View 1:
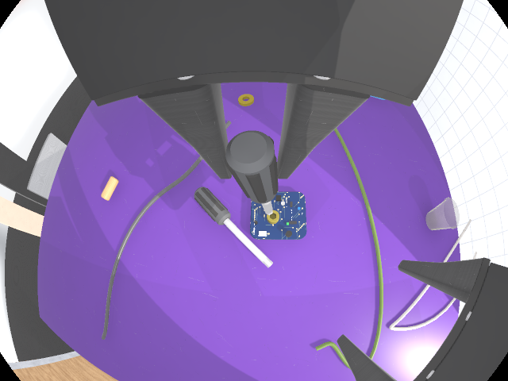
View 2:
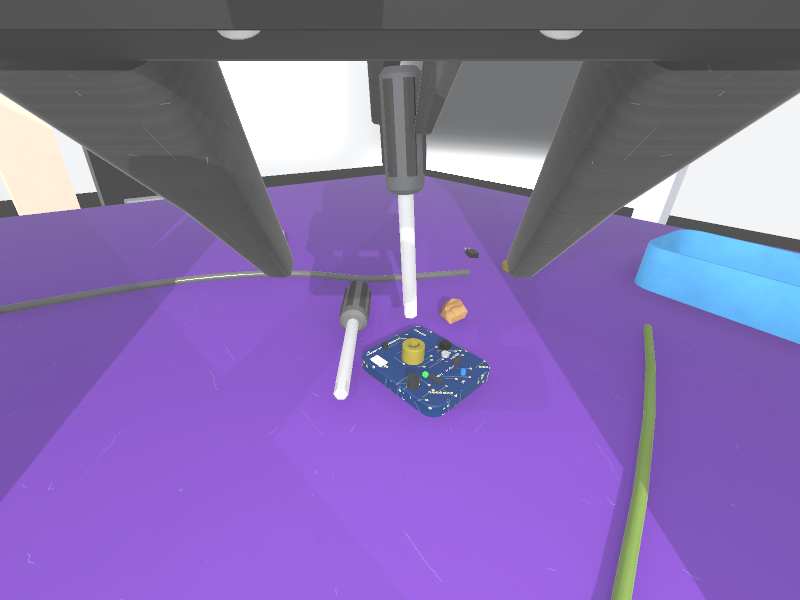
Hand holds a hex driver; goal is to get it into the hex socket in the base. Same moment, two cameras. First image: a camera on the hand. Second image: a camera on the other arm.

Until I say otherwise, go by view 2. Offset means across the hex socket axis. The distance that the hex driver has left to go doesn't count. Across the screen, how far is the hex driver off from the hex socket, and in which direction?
3.4 mm to the left
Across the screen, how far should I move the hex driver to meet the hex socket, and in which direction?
3.4 mm to the right
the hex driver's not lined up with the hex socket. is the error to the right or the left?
to the left
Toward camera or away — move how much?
3.4 mm toward the camera.
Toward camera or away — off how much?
3.4 mm away from the camera.
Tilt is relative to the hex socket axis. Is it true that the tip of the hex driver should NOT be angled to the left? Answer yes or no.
no
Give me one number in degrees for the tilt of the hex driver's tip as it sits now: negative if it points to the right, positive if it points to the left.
-5.4°
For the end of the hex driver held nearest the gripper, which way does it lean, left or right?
left
